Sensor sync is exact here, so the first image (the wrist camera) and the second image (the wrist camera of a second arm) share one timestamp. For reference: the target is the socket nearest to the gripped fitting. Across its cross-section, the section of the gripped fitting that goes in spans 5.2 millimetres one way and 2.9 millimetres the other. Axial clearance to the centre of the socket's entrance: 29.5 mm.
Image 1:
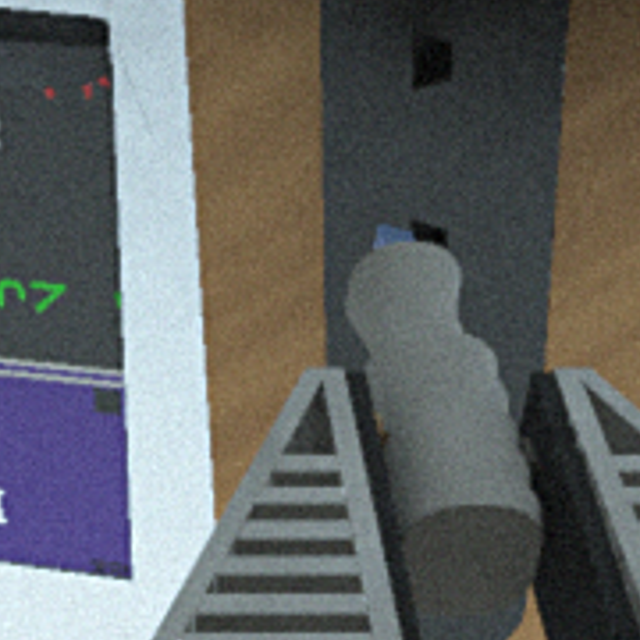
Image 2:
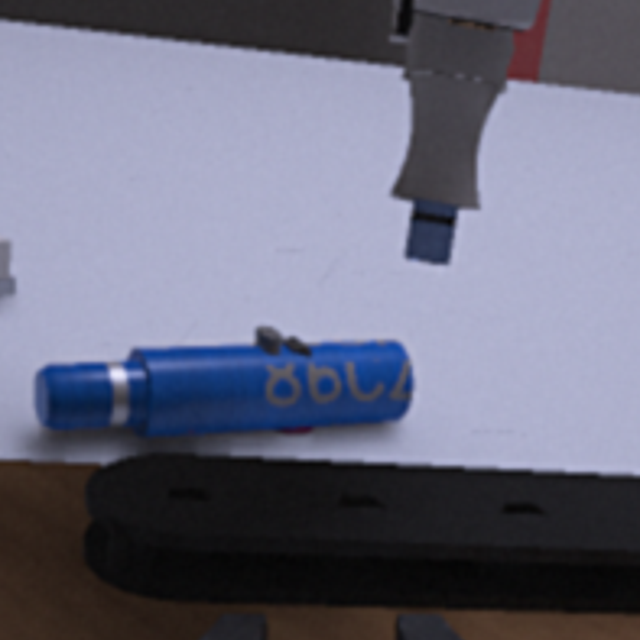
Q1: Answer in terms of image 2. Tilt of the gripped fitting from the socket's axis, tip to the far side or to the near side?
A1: near side
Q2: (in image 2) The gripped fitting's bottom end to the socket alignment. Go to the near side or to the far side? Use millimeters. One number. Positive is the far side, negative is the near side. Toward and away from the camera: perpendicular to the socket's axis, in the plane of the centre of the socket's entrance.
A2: -0.5
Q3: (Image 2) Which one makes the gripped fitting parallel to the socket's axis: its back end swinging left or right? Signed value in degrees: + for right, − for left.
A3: -1
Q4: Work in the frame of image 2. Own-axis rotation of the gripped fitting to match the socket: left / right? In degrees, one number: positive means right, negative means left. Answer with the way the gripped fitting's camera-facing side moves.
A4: 6
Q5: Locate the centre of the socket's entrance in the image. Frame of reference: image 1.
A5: [432, 61]
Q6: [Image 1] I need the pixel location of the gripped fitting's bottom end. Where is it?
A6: [391, 247]
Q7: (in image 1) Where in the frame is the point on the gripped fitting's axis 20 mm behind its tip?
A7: [428, 396]
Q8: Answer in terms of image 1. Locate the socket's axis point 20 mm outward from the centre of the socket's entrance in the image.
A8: [409, 157]
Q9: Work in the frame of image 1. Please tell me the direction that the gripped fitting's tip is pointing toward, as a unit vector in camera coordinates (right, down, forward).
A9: [0.00, -0.64, 0.77]
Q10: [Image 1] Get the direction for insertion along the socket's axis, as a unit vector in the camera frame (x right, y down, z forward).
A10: [0.26, -0.57, 0.78]
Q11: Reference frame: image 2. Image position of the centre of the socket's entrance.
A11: [359, 500]
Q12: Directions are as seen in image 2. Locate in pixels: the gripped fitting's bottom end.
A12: [424, 262]
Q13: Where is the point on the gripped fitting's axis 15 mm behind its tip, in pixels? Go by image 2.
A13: [447, 126]
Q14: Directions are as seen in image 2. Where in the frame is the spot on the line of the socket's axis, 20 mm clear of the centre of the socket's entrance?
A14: [380, 341]
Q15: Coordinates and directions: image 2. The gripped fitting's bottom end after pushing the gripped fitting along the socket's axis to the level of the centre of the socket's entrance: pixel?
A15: [389, 503]
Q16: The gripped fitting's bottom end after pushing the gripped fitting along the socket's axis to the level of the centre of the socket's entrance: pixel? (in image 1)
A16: [427, 96]
